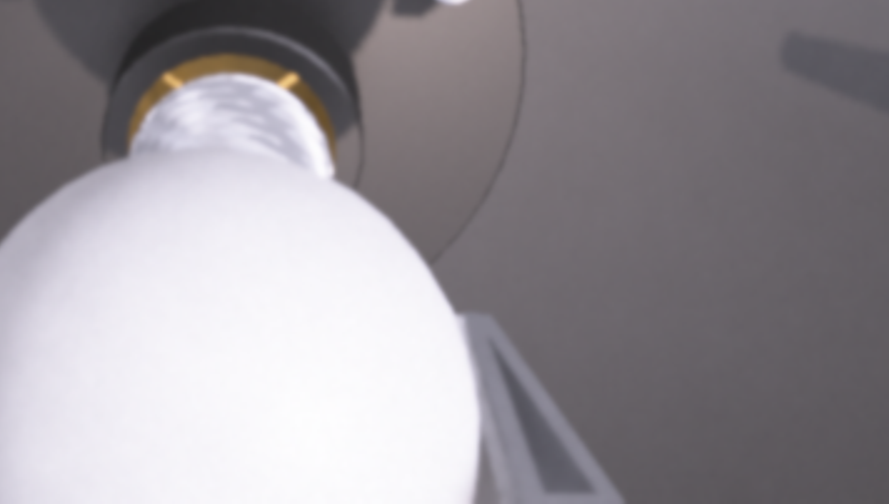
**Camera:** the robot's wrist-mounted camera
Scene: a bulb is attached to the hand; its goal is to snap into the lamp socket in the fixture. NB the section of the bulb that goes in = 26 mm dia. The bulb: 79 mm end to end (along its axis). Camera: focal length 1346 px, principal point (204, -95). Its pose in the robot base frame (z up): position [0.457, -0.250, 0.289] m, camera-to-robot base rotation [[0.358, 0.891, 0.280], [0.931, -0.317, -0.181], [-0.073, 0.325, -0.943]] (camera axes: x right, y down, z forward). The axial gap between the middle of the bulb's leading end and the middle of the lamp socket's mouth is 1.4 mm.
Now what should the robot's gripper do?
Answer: Tilt the bulb's back end 6.3° away from the camera, pivoting on its leading end. Shift the bulb 1.3 mm towards the camera. Then push it straight in.
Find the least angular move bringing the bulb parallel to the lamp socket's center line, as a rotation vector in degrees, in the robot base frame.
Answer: [3, 6, 0]
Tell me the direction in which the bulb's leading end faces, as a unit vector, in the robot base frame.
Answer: [0.10, -0.05, -0.99]
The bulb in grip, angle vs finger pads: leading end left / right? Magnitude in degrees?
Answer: 3.4° right
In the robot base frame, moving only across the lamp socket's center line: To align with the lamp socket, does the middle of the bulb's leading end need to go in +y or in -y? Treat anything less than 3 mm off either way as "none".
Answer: none
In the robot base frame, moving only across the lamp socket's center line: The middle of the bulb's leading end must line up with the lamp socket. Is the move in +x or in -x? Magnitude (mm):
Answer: 1.2 mm -x
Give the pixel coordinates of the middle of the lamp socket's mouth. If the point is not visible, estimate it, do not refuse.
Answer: (231, 149)
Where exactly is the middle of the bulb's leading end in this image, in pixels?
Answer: (230, 163)
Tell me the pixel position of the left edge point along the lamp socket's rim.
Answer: (128, 137)
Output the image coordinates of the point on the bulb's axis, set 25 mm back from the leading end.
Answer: (221, 255)
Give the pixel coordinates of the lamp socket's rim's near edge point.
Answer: (241, 56)
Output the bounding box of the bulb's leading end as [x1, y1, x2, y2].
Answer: [139, 77, 321, 247]
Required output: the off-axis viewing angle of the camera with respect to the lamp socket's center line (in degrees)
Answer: 29.5
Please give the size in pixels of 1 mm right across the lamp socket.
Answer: 7.7
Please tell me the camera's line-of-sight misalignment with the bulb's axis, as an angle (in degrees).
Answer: 23.7
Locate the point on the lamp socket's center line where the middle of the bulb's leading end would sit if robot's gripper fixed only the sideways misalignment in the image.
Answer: (230, 155)
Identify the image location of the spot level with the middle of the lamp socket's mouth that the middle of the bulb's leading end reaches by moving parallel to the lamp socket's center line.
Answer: (231, 158)
